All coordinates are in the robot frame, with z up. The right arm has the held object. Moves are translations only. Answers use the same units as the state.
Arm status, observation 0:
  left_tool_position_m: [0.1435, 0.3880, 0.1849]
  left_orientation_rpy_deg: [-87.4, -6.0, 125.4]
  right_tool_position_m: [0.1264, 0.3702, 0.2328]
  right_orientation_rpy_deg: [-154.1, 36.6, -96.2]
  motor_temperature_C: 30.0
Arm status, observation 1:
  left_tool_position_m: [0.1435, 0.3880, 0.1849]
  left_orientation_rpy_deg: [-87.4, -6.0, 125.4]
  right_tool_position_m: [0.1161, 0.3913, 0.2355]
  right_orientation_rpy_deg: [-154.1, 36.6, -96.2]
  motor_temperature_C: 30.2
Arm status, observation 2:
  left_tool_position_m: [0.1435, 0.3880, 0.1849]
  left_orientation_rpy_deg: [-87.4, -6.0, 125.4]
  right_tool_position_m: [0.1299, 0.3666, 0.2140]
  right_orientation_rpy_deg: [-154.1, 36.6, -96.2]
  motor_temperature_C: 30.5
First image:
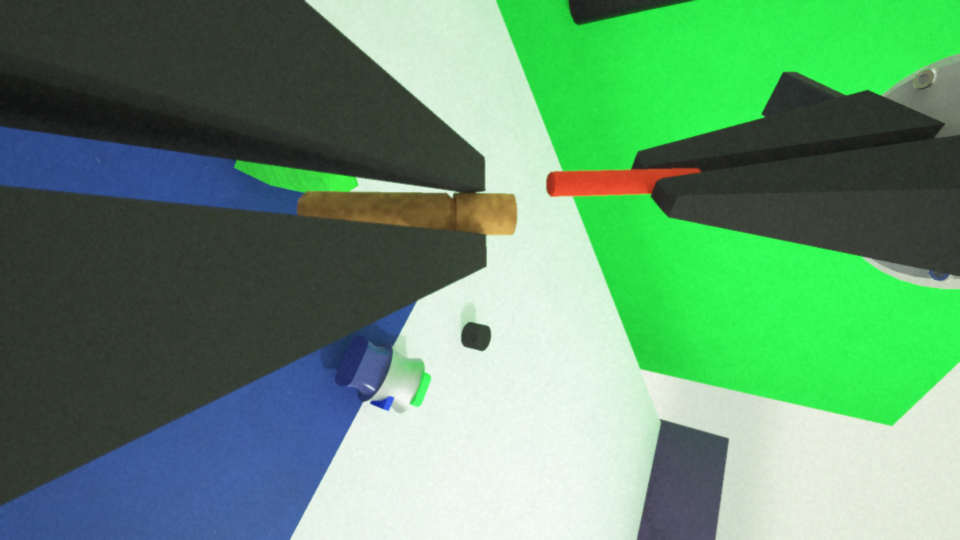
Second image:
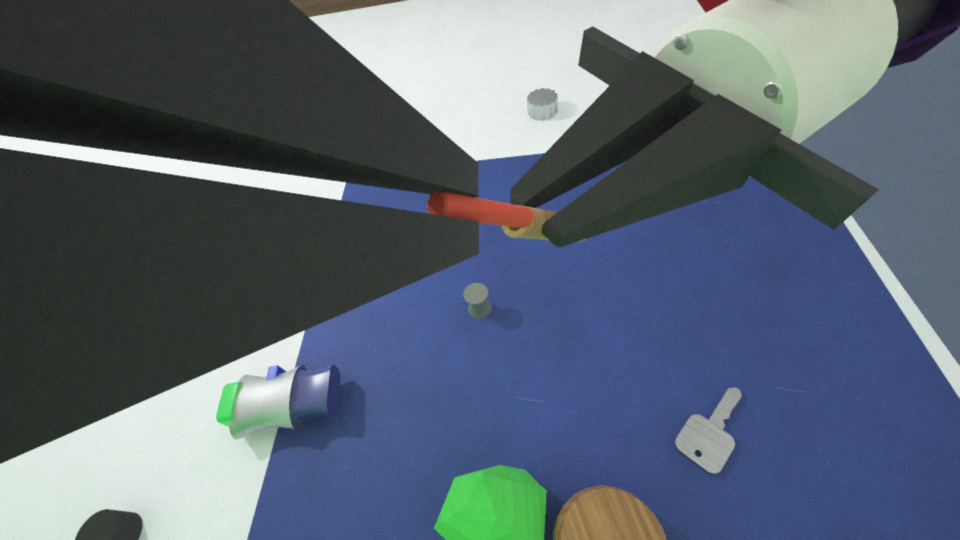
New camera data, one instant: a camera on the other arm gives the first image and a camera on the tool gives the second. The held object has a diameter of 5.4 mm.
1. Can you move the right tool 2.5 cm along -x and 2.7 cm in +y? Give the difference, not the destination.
[-0.0250, 0.0270, 0.0000]
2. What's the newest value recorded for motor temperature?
30.5 C
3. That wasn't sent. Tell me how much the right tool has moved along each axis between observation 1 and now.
[0.0138, -0.0247, -0.0215]
